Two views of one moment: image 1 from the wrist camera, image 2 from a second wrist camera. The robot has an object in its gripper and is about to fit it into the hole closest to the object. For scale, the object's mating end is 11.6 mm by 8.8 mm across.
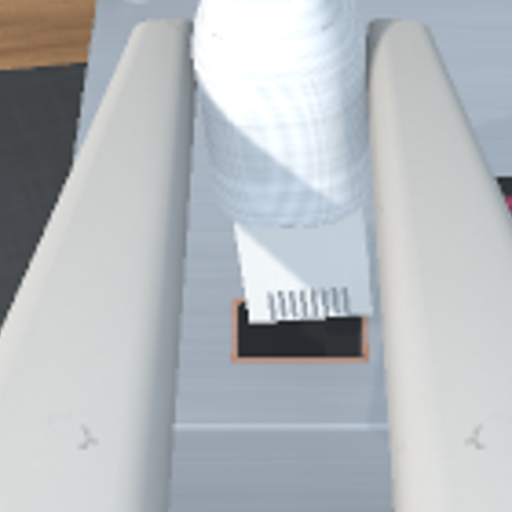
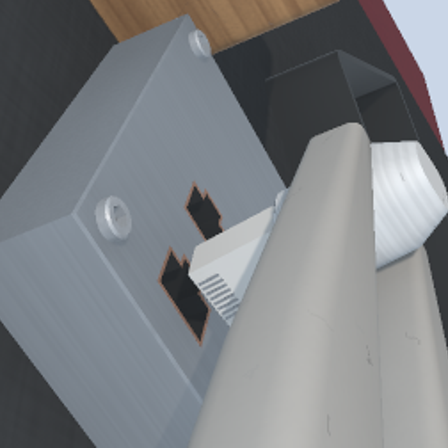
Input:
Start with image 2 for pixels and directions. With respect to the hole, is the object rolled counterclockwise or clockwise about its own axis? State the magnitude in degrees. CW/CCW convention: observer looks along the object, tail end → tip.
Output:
0°
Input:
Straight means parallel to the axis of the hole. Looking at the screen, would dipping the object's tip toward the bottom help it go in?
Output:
No
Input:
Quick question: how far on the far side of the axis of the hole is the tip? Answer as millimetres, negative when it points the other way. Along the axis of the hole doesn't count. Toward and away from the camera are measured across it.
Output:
+1.3
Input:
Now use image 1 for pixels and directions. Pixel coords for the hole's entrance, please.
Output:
[299, 330]
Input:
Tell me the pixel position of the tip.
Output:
[310, 295]
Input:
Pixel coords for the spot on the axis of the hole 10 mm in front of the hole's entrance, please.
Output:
[300, 255]
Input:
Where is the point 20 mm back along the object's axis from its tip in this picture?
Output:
[289, 132]
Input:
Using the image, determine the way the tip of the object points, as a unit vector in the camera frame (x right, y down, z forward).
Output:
[0.11, 0.85, 0.52]
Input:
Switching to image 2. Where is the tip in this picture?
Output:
[212, 288]
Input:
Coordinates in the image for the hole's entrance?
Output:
[185, 295]
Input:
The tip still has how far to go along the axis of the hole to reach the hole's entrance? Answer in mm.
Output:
3.8 mm
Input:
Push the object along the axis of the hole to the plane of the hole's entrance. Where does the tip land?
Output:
[189, 297]
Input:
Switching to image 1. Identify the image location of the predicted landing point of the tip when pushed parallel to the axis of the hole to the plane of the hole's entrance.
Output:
[310, 322]
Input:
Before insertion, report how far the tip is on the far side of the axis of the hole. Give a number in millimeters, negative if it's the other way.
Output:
+0.9
